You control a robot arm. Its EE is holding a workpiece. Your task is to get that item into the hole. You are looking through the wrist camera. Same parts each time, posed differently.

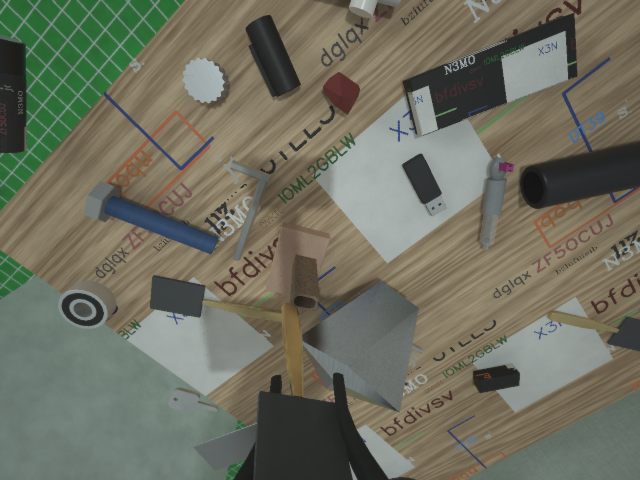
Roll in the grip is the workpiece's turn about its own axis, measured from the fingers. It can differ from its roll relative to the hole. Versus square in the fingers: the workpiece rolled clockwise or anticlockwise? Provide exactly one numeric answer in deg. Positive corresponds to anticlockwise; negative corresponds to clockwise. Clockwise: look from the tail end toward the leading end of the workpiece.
-18
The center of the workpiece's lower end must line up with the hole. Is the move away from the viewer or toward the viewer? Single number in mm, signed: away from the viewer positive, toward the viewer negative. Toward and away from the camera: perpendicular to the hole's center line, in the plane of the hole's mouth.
1
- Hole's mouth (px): (304, 302)

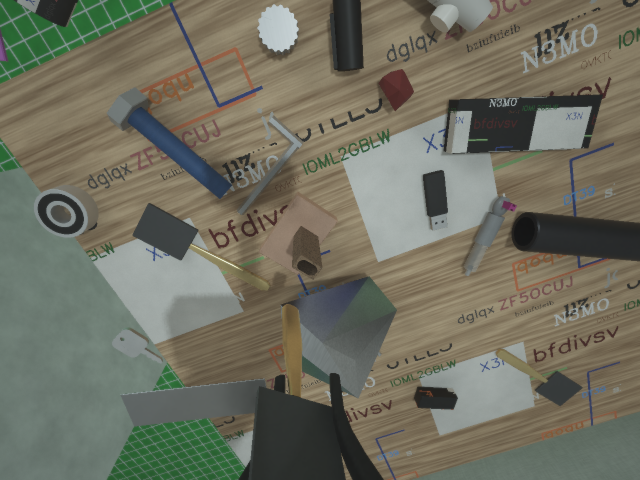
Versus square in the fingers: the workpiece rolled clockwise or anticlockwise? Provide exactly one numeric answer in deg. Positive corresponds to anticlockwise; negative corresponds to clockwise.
-25
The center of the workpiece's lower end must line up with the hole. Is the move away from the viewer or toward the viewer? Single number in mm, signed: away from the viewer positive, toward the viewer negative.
-17
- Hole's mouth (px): (307, 267)

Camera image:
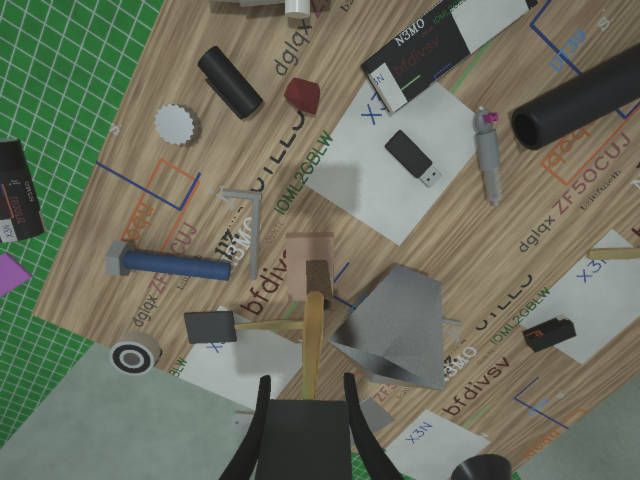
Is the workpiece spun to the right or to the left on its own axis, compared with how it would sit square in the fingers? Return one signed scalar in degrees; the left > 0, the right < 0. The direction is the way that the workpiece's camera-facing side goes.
0
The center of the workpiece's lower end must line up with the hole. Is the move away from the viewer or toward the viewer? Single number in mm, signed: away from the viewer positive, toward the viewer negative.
13
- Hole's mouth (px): (319, 304)
